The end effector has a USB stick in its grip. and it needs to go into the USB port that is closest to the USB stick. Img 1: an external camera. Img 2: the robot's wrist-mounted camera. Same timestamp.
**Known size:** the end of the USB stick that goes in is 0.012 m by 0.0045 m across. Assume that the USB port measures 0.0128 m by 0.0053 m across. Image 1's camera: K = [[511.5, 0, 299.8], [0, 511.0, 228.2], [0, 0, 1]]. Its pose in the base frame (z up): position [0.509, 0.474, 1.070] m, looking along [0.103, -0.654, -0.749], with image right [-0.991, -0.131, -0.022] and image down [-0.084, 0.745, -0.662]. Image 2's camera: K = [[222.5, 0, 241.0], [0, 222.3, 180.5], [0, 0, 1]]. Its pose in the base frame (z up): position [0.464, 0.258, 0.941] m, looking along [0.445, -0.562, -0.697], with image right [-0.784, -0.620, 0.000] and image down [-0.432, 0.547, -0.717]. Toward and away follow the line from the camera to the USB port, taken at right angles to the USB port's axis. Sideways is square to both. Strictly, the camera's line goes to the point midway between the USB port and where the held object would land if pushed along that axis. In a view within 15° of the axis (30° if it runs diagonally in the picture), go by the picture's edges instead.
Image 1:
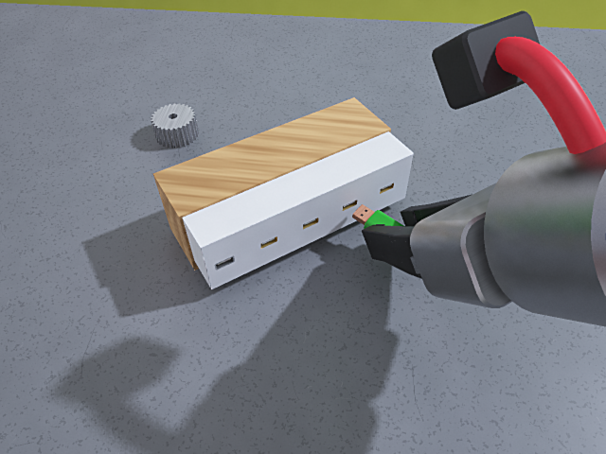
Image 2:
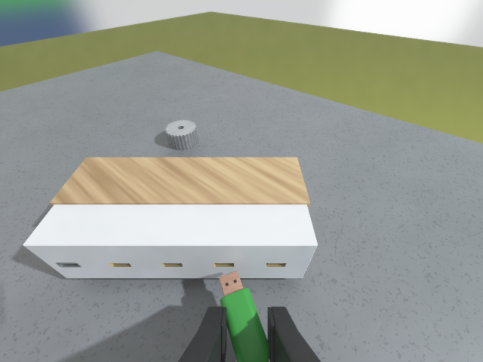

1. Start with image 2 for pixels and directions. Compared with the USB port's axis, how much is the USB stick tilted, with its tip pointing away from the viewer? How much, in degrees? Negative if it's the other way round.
-5
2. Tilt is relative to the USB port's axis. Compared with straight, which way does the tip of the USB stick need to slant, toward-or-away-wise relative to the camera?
Away from the camera
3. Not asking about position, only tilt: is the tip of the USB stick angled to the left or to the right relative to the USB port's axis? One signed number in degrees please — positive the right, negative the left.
-21
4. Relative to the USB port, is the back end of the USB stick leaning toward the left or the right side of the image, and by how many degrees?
Toward the right side, 21 degrees
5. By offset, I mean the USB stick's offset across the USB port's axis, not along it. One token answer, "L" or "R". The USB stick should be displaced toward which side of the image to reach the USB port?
L
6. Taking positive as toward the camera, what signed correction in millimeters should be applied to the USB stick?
+2.2 mm
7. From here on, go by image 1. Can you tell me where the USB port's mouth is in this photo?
(349, 205)
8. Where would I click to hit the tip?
(357, 210)
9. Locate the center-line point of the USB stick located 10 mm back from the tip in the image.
(368, 217)
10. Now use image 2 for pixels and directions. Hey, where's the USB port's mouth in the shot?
(224, 264)
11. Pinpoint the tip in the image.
(228, 274)
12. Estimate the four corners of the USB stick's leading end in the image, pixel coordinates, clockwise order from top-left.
(218, 277), (237, 270), (237, 272), (219, 279)
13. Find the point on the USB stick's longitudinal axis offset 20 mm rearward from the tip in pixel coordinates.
(238, 308)
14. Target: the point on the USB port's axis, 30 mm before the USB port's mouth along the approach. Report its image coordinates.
(221, 318)
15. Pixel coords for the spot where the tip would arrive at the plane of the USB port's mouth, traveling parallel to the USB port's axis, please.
(228, 266)
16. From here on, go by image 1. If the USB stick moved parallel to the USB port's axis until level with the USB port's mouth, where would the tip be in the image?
(352, 206)
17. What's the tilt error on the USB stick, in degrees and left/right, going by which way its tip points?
14° left
